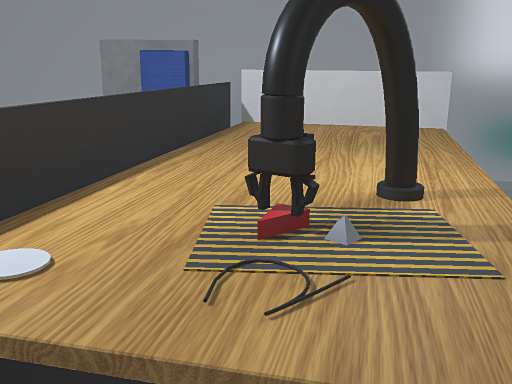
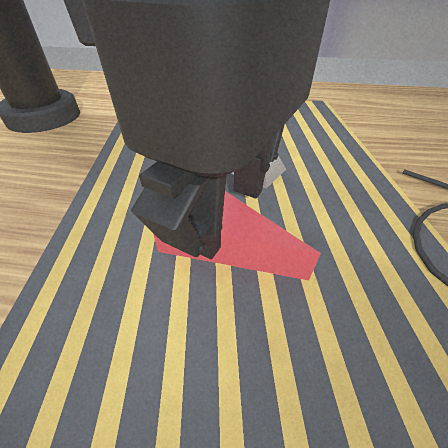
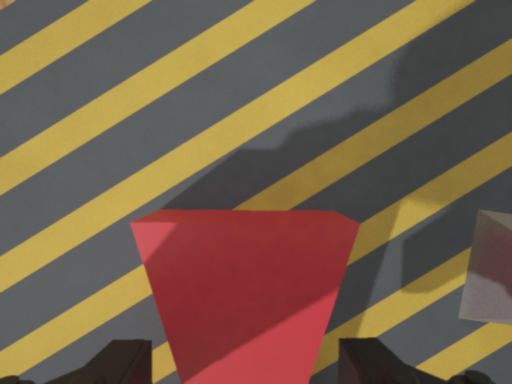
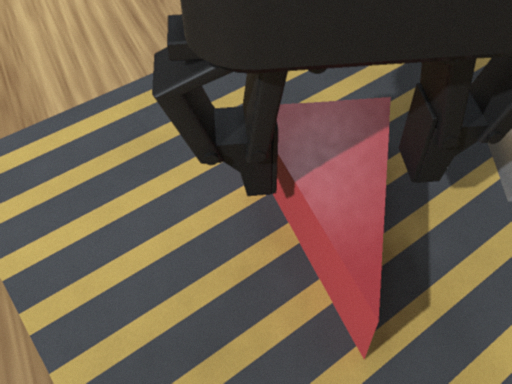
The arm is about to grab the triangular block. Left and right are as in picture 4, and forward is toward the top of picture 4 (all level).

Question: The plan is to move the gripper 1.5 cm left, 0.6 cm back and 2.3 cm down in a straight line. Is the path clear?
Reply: No
